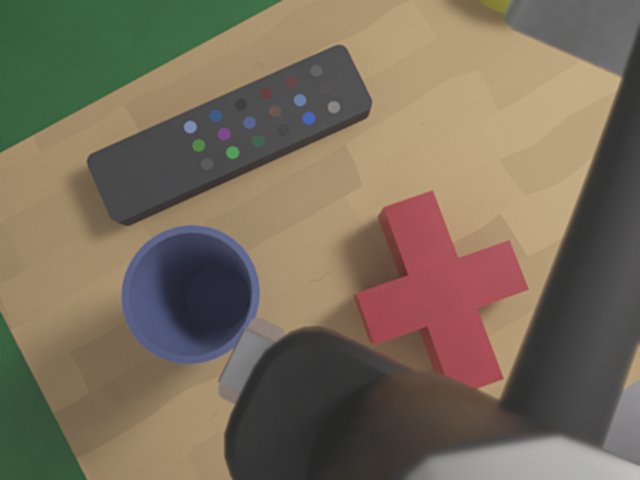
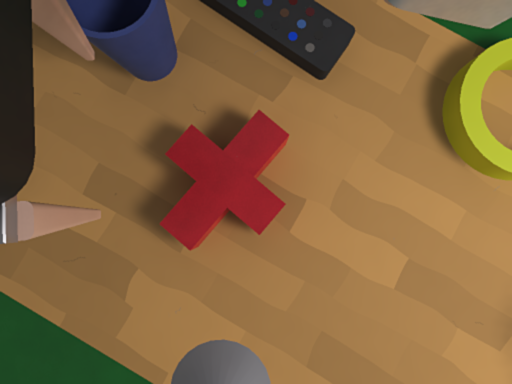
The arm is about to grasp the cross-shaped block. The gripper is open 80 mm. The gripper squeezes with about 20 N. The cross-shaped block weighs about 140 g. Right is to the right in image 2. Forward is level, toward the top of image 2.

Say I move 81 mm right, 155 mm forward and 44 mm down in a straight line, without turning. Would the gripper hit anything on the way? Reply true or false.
true
